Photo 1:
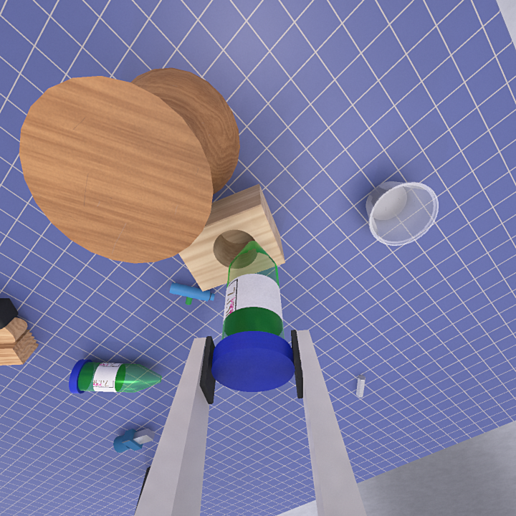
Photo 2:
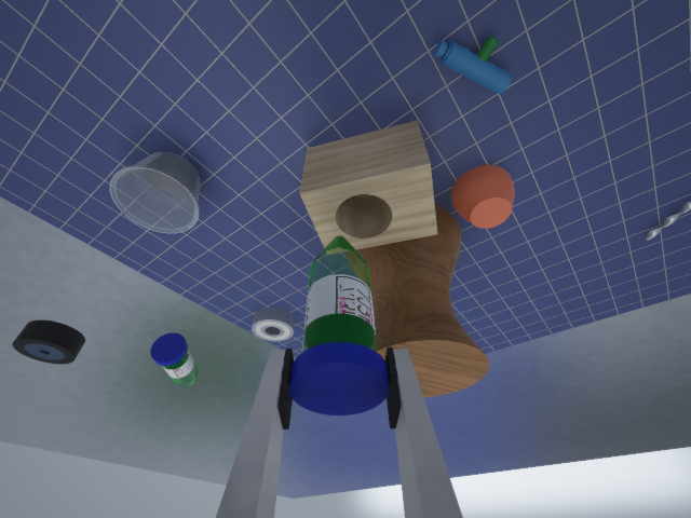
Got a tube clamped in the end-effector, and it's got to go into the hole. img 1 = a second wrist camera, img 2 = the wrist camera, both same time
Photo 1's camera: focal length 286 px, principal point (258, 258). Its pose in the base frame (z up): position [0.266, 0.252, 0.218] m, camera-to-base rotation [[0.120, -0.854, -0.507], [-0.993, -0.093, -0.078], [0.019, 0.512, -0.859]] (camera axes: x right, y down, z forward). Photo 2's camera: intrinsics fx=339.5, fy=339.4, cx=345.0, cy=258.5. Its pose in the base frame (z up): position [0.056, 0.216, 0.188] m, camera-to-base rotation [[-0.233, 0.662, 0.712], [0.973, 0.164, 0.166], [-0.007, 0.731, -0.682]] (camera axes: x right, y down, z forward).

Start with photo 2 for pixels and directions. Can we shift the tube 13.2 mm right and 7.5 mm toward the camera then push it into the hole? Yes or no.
No. Swing the tube's tail end 8.0° away from the camera, pivoting on its leading end. Then make that move, and push it straight in.
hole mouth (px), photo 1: (235, 250)
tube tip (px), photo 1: (253, 245)
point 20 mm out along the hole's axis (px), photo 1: (234, 265)
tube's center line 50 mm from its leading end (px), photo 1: (253, 303)
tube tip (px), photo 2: (339, 241)
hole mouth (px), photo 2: (363, 217)
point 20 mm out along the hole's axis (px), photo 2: (364, 243)
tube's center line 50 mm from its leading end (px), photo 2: (339, 310)
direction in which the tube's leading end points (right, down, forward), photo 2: [-0.01, -0.63, 0.78]
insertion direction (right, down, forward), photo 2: [0.01, -0.73, 0.68]
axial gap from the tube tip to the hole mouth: 10.3 mm
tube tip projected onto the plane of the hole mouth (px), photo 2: (339, 228)
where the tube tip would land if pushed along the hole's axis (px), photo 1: (253, 237)
